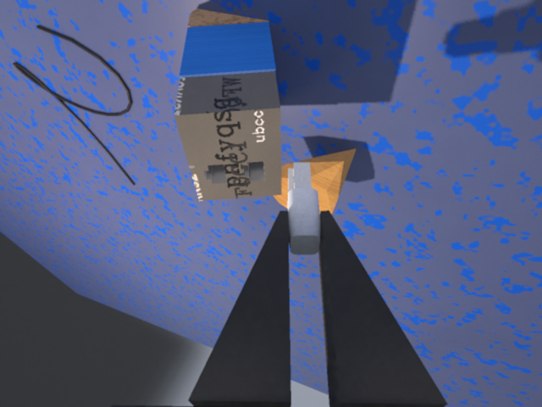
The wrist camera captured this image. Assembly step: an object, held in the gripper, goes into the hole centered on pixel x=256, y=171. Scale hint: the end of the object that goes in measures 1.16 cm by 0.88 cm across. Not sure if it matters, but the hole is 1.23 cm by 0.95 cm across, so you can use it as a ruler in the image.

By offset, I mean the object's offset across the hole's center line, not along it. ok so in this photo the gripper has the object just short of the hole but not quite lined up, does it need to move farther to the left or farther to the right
farther to the left
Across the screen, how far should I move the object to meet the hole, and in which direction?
19.5 mm to the left
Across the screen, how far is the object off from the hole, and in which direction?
19.5 mm to the right
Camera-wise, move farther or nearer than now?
Farther
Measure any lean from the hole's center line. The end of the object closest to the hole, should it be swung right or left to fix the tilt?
It should be swung left.
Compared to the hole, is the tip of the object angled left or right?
Right.
